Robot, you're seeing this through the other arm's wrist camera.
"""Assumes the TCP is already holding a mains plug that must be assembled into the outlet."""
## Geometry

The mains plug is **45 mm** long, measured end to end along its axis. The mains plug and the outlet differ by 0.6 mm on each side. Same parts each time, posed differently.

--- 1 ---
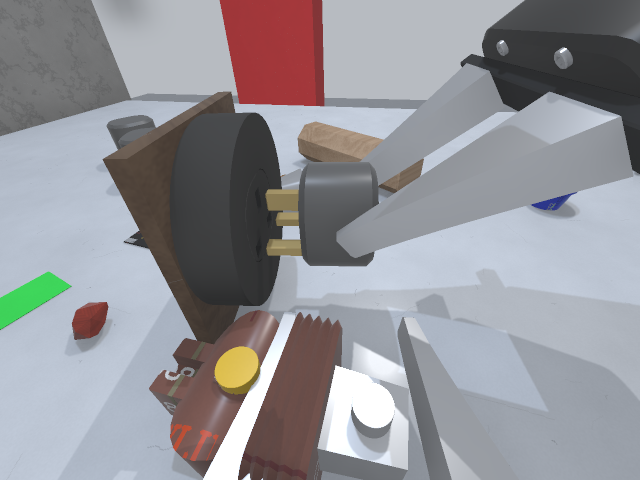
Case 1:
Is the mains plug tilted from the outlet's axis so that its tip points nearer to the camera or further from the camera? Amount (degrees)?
0.0°
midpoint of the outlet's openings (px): [261, 214]
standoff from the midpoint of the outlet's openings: 4 mm

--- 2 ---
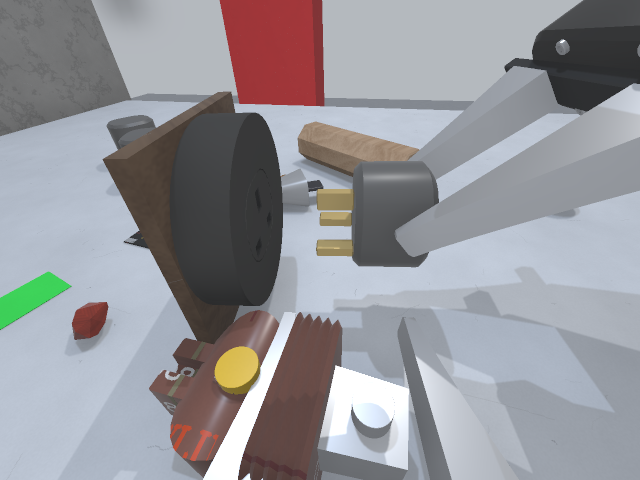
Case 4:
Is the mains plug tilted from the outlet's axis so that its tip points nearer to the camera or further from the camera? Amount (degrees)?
0.1° further
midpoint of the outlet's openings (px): [261, 214]
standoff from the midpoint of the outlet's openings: 25 mm

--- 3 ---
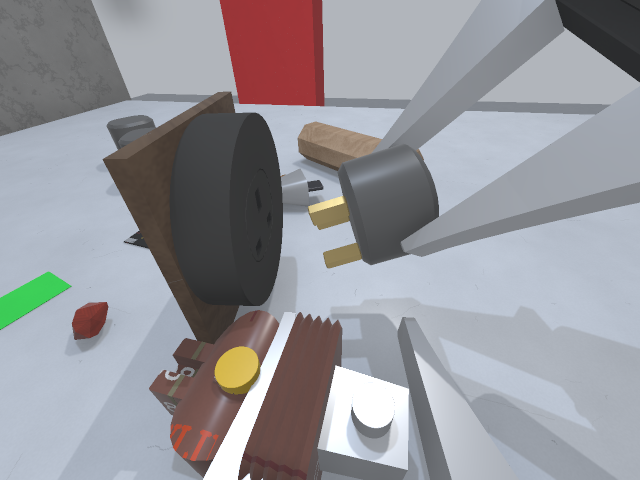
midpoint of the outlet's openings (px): [261, 214]
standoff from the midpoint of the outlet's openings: 25 mm

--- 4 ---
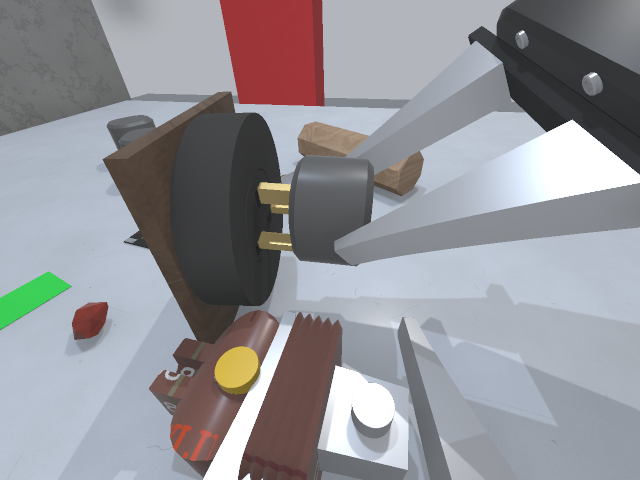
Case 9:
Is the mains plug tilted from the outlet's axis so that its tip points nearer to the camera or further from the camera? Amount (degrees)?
2.0° further
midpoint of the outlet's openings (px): [261, 214]
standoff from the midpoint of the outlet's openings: 2 mm

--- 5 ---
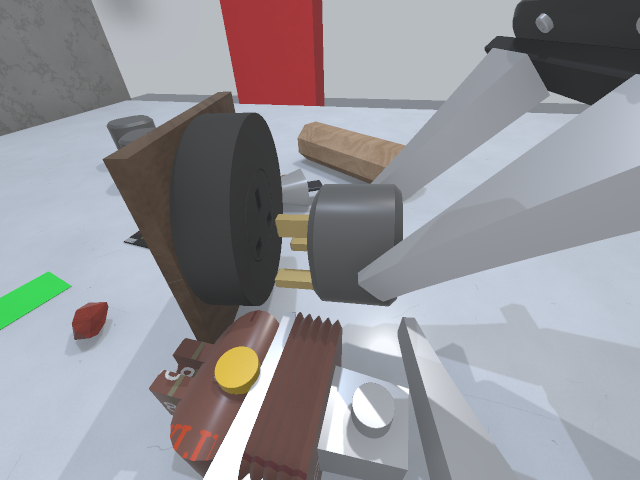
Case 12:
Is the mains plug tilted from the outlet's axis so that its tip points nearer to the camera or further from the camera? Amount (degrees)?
7.9° further
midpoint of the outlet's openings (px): [261, 214]
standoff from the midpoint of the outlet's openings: 12 mm

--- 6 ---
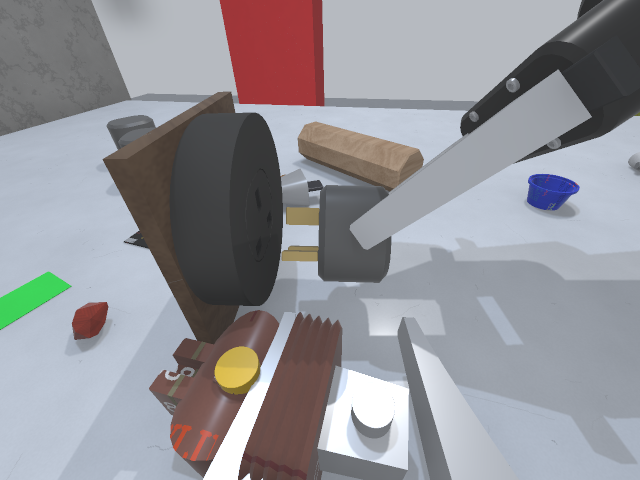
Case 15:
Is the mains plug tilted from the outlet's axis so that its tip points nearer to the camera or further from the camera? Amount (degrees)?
3.0° nearer
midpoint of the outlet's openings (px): [261, 214]
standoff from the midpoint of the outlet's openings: 10 mm

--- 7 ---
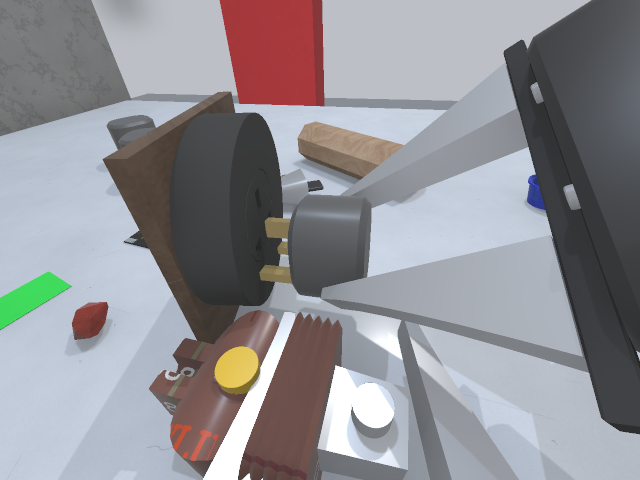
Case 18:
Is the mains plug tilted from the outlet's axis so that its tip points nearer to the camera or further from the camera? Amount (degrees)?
9.1° further
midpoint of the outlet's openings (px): [261, 214]
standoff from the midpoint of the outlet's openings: 2 mm

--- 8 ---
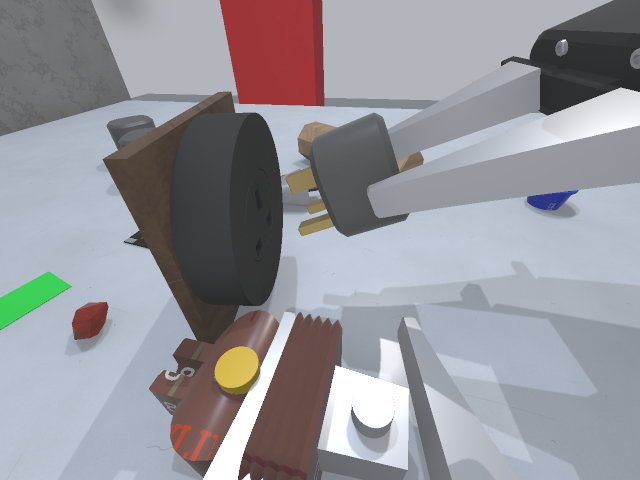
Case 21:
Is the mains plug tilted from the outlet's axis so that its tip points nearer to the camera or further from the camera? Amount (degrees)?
12.1° further
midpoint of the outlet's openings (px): [261, 214]
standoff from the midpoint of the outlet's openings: 15 mm
